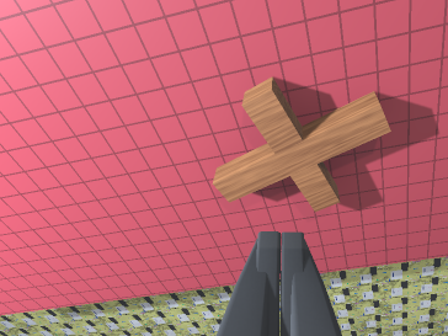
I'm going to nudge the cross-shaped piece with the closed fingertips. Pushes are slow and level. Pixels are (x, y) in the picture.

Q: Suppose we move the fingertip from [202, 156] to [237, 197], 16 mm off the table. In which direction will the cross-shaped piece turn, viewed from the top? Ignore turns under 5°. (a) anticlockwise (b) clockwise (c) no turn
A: a
